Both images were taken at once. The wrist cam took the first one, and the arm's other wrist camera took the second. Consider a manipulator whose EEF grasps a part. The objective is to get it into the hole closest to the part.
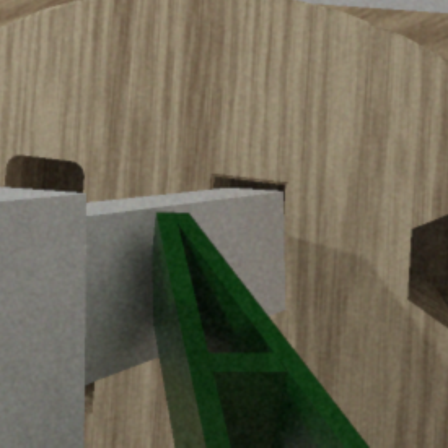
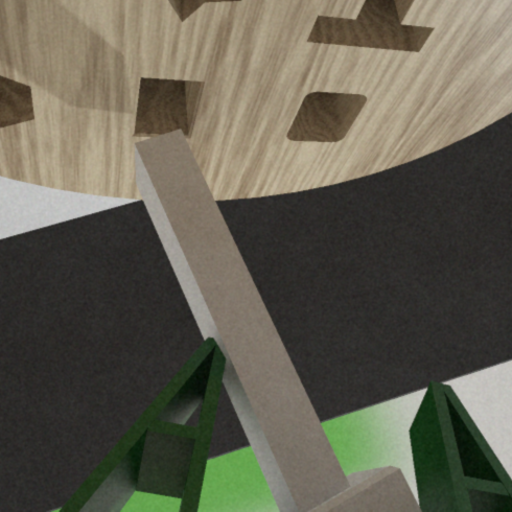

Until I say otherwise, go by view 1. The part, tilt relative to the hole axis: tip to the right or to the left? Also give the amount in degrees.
19° right
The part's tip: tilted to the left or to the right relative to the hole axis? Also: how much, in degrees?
19° right
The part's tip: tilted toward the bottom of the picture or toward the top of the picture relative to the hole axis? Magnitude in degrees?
3° down
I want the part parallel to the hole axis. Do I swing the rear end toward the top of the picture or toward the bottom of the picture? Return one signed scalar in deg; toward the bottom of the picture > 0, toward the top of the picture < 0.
+3
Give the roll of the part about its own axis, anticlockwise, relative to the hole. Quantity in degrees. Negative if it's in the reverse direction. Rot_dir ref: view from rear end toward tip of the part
+5
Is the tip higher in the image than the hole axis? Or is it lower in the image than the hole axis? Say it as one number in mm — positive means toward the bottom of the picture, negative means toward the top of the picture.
-1
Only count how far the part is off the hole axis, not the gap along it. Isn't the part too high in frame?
Yes
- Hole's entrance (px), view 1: x=245, y=241
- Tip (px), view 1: x=255, y=247
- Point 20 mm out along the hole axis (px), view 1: x=237, y=263
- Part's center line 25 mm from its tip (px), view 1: x=183, y=264
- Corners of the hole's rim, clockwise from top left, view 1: x=213, y=176, x=285, y=185, x=277, y=308, x=205, y=297
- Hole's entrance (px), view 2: x=166, y=110
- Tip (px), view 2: x=157, y=157
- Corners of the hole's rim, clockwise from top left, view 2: x=140, y=79, x=201, y=83, x=188, y=137, x=134, y=135
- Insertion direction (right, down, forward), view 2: [-0.14, -0.89, 0.43]
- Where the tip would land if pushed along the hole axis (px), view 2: x=155, y=112
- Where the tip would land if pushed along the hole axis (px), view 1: x=258, y=236
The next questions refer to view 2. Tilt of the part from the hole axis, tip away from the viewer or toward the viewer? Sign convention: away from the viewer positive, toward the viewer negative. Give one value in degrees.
-3
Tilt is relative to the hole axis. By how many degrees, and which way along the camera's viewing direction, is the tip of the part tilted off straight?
3° toward the camera
